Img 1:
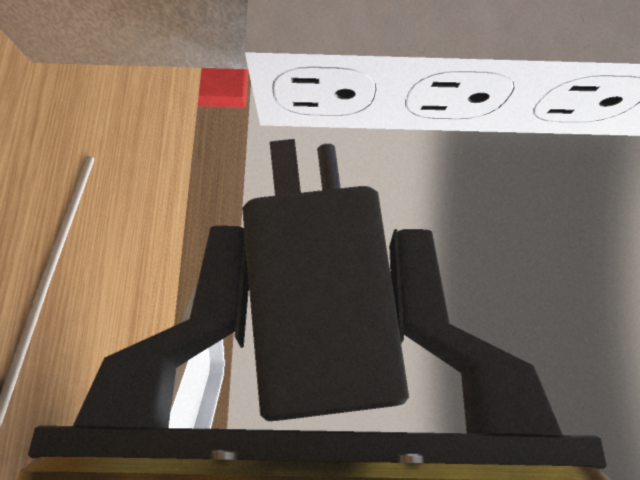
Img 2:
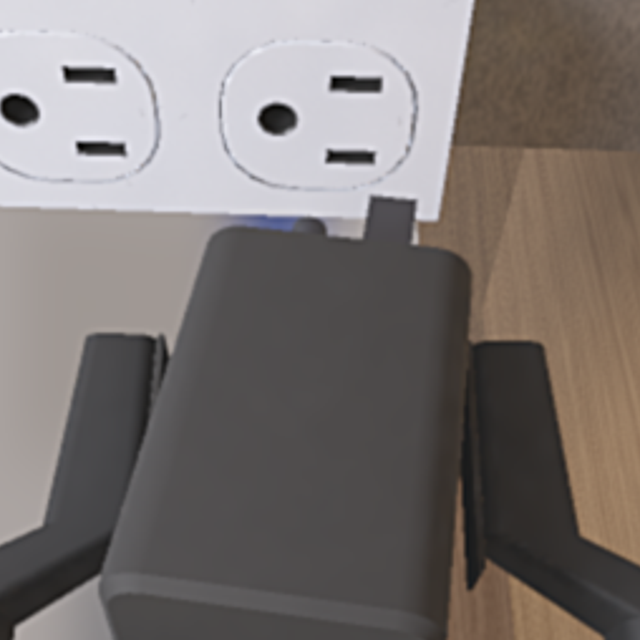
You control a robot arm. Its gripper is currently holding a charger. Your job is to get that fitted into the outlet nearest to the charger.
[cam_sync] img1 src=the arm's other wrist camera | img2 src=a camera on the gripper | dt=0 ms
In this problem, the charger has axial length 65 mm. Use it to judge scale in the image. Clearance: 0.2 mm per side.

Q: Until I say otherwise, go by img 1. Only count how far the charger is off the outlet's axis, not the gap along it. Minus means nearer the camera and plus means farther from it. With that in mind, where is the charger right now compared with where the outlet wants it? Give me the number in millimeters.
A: -4.5 mm
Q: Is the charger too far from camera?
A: No
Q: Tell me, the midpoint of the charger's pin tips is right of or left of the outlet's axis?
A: left
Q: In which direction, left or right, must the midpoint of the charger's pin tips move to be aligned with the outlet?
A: right
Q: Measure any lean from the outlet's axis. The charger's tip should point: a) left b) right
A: b
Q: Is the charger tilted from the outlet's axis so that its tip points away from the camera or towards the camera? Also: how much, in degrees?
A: 0 deg
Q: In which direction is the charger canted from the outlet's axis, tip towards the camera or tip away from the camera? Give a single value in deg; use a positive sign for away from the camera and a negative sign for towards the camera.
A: 0
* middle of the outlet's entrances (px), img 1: (324, 93)
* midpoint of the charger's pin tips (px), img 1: (303, 148)
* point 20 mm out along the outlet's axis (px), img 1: (322, 161)
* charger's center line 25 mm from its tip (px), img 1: (314, 241)
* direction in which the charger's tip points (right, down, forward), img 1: [-0.12, -0.97, 0.22]
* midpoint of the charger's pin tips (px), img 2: (353, 231)
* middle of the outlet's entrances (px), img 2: (318, 120)
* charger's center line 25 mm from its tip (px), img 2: (327, 369)
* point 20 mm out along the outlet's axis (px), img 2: (316, 212)
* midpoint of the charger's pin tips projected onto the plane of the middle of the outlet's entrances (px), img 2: (351, 147)
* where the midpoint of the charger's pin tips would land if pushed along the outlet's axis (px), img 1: (305, 84)
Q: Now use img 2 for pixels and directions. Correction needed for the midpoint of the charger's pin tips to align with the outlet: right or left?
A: left
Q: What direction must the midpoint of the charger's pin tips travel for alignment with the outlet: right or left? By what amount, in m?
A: 0.0050 m left
